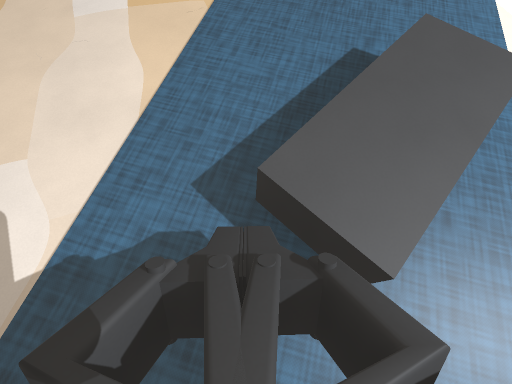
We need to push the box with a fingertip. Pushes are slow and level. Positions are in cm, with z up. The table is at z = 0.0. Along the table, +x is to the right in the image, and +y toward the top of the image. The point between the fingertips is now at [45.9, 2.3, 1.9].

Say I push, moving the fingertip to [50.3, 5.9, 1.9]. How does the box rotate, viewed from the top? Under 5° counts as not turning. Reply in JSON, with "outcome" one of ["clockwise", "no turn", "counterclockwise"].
{"outcome": "no turn"}

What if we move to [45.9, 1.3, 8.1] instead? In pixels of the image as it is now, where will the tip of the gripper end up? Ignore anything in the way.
[229, 217]

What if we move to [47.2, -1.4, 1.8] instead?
[286, 383]
